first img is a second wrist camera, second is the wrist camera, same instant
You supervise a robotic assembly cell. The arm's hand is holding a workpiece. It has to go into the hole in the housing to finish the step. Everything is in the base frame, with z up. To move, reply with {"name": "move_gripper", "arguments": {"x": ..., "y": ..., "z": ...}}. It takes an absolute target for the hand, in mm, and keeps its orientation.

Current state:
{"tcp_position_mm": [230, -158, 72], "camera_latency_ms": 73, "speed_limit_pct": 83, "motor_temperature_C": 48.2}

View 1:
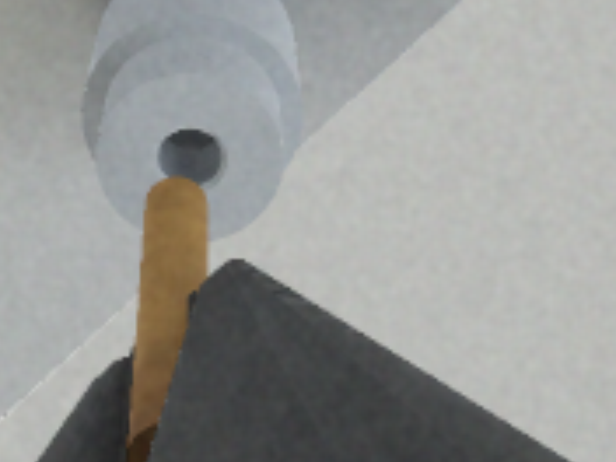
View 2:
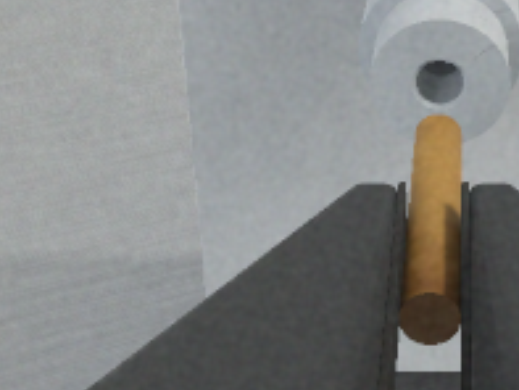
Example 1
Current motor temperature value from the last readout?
48.2 C
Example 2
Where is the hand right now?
[230, -158, 72]
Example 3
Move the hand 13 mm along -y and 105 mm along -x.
{"name": "move_gripper", "arguments": {"x": 125, "y": -171, "z": 72}}
